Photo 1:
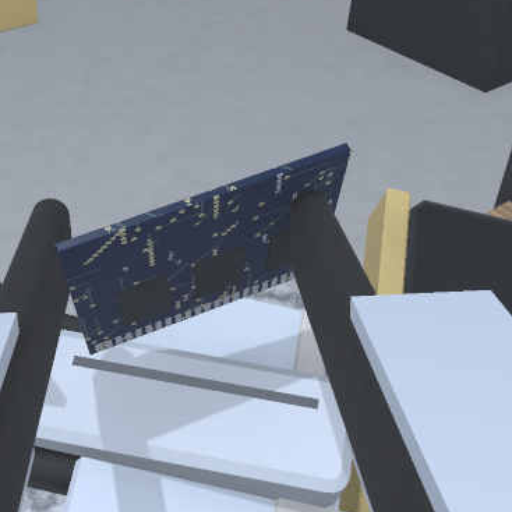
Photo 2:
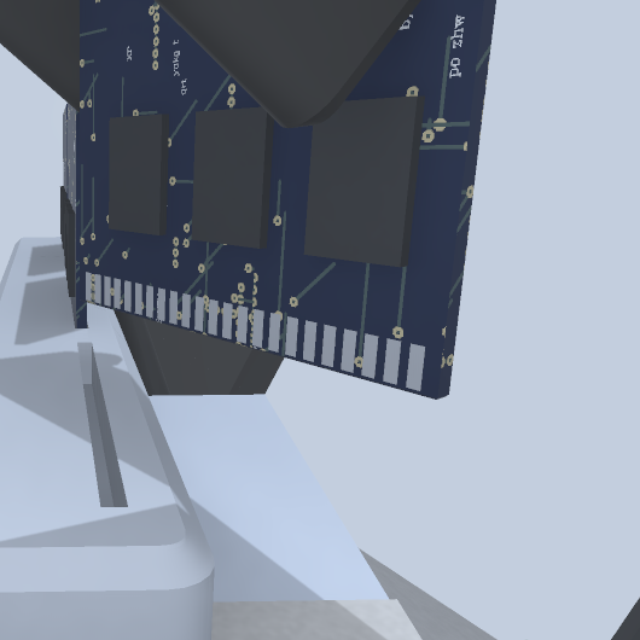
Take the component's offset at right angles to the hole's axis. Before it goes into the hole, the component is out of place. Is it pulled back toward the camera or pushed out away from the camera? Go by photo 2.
Pushed out

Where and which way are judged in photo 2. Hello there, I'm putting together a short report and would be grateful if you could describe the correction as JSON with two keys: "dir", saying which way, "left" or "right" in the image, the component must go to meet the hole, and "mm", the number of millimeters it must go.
{"dir": "left", "mm": 13}

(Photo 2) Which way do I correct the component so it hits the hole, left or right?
left
